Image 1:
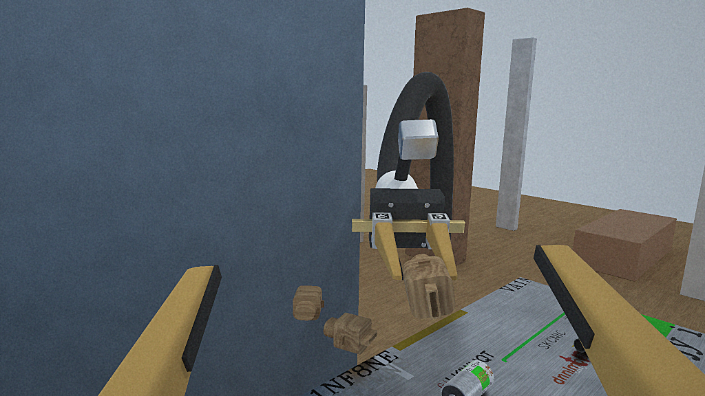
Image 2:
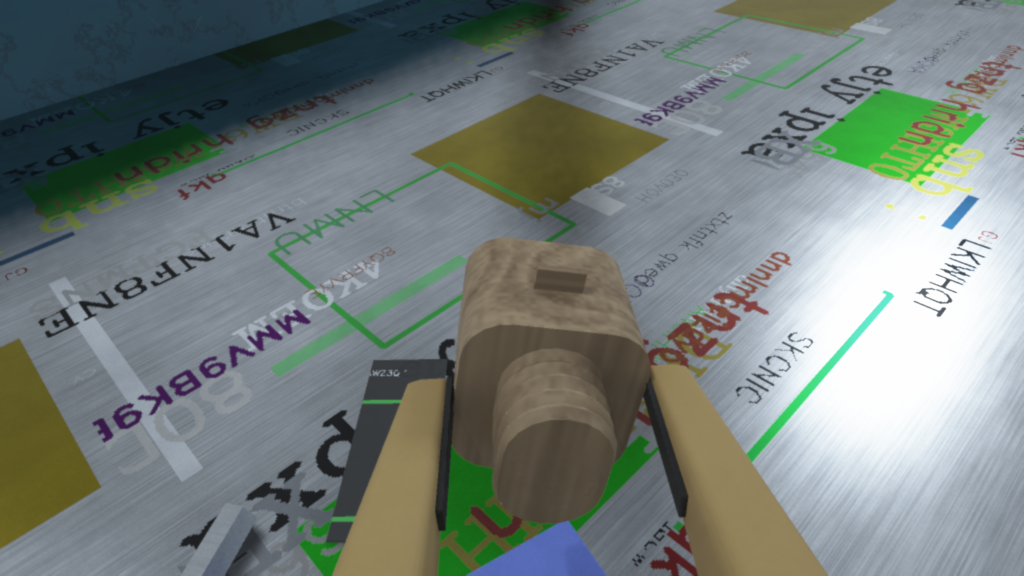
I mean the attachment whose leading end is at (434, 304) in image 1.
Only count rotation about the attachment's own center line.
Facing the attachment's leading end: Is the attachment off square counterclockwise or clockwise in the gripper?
counterclockwise
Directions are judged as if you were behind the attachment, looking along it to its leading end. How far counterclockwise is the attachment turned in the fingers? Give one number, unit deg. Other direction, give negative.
-12
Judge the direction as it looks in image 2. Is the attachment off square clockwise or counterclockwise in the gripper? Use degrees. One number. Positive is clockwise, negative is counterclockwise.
12
